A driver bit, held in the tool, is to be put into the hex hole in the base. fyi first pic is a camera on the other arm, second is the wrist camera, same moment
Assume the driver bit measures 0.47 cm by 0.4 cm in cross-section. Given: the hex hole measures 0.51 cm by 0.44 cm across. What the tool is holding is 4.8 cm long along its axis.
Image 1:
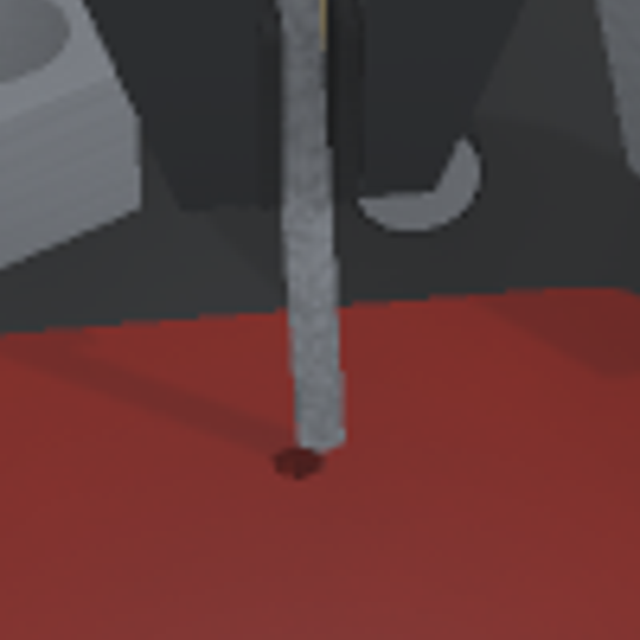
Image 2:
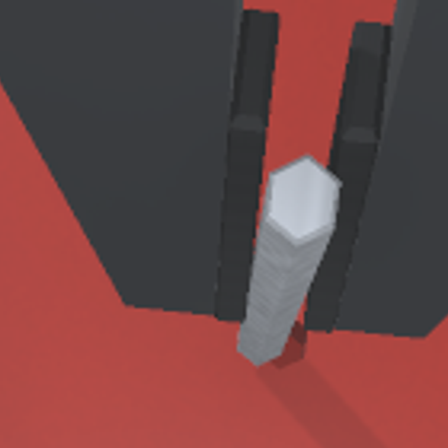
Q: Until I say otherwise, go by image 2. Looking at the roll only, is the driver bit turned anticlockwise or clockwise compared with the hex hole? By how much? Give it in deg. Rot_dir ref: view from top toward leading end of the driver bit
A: Anticlockwise, 0.5 degrees

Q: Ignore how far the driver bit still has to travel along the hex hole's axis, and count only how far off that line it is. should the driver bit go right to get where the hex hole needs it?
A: yes

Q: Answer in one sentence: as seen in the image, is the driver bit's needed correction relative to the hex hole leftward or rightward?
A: Its needed correction is rightward.

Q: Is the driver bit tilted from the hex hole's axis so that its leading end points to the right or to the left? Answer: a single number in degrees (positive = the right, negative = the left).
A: -1.5

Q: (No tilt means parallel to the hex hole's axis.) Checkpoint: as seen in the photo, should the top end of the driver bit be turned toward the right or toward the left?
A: left

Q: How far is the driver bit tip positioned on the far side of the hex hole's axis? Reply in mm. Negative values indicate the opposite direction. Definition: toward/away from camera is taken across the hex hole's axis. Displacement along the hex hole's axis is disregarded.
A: -0.7

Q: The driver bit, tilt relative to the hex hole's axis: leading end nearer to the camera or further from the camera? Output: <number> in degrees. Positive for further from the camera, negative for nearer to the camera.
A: 6.7

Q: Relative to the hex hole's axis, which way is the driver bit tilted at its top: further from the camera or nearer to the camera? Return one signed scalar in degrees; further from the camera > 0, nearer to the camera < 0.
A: -6.7
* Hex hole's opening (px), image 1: (298, 462)
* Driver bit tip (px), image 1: (320, 440)
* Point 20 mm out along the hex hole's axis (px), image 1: (292, 276)
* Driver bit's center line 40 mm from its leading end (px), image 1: (295, 24)
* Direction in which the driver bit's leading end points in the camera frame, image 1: [0.04, 0.84, 0.54]
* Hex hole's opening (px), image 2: (282, 340)
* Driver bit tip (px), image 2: (260, 339)
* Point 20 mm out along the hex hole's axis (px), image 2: (299, 265)
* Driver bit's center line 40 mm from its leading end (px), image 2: (291, 234)
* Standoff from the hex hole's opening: 1.8 mm
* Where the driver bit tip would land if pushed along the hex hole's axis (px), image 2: (259, 345)
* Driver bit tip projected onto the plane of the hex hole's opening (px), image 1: (321, 456)

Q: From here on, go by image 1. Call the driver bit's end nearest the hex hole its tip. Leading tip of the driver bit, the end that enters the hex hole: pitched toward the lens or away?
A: Toward the lens
